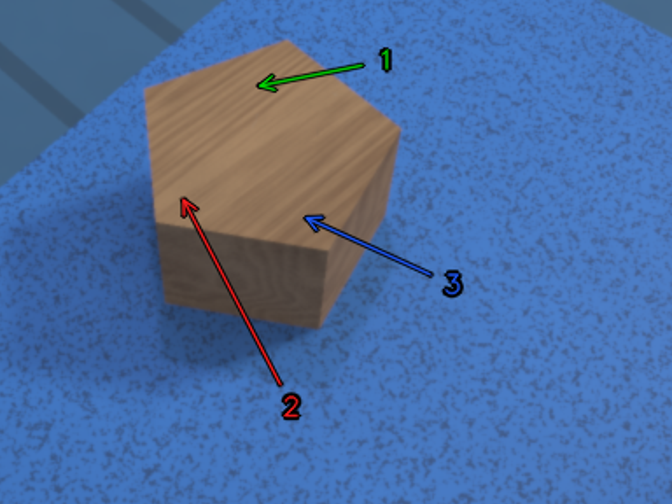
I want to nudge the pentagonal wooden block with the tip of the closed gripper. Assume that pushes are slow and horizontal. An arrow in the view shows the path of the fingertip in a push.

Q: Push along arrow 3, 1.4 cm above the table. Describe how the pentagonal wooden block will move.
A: It slides along with almost no turn.
